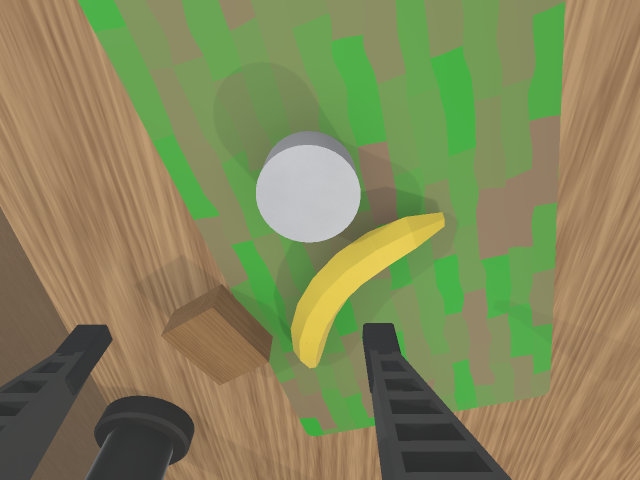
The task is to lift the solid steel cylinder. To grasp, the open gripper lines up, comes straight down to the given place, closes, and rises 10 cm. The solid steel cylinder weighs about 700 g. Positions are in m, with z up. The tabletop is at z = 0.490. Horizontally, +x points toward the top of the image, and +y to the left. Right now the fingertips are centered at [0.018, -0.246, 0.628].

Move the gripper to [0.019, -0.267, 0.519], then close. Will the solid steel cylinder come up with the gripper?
Yes

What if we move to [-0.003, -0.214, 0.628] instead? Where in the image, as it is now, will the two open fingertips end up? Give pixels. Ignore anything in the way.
[35, 377] and [265, 376]

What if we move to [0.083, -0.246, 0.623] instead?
[40, 106] and [376, 104]

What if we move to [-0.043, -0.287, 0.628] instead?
[260, 446] and [457, 445]

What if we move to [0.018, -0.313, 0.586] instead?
[325, 257] and [513, 256]

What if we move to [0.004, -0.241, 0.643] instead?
[83, 402] and [348, 400]

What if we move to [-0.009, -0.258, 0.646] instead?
[148, 438] and [404, 437]
